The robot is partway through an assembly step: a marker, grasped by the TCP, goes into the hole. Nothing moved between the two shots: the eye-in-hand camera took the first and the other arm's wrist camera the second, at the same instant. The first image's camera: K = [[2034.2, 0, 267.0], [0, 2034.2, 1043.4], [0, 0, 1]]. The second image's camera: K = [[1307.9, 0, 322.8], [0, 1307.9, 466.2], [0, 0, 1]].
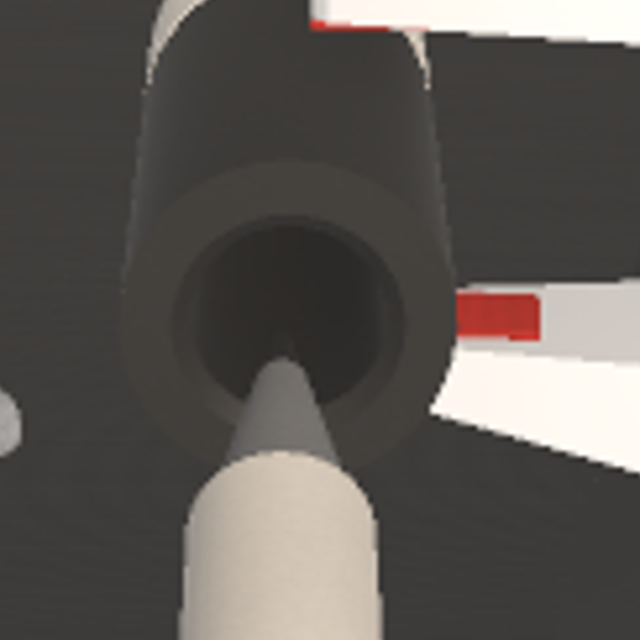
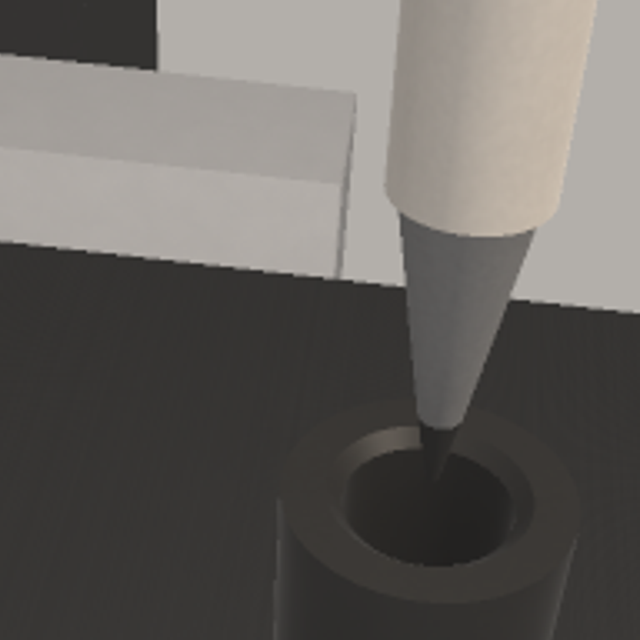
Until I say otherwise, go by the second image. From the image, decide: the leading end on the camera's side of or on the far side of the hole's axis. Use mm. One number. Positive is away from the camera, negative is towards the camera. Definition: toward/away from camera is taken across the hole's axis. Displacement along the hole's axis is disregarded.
0.6

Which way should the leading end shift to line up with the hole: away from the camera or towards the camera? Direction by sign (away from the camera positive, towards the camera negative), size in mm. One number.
-0.6
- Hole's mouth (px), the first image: (288, 330)
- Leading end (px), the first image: (281, 339)
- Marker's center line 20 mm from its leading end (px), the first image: (281, 467)
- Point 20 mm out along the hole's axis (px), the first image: (288, 457)
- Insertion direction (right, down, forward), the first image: [0.01, -0.72, 0.70]
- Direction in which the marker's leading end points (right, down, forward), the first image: [0.01, -0.72, 0.69]
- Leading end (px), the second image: (431, 476)
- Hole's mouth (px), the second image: (430, 492)
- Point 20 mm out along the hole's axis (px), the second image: (456, 312)
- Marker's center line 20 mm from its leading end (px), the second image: (457, 293)
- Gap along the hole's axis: 1.4 mm
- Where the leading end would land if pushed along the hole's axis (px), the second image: (430, 488)
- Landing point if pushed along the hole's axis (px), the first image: (281, 330)
